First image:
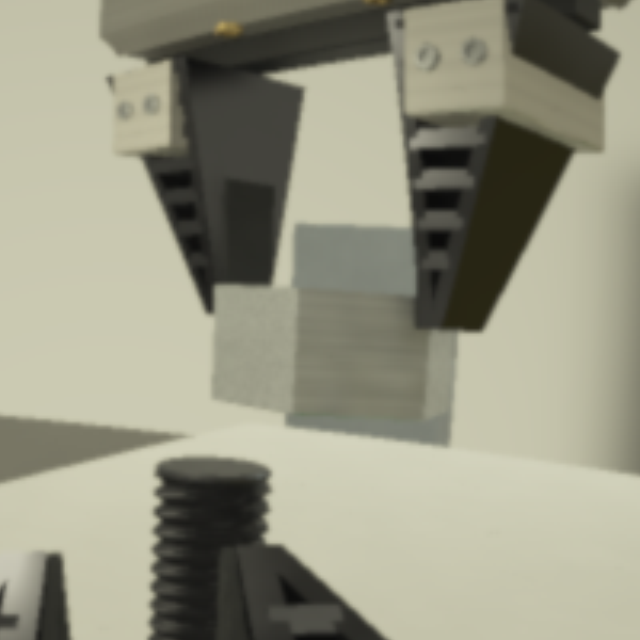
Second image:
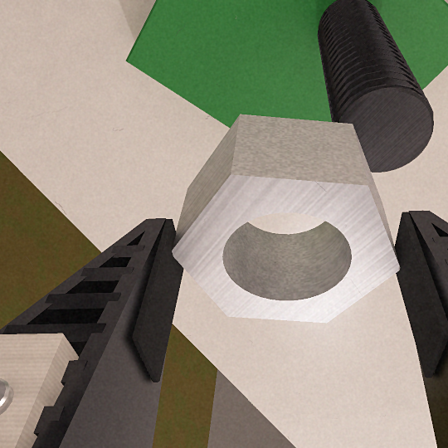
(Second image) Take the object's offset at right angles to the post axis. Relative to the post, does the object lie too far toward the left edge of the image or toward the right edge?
It lies too far toward the left edge.
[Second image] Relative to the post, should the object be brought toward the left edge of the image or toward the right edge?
It should be brought toward the right edge.
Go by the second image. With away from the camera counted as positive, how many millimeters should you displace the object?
-2 mm
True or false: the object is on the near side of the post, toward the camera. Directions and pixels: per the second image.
False
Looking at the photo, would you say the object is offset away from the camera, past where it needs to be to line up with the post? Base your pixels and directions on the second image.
Yes
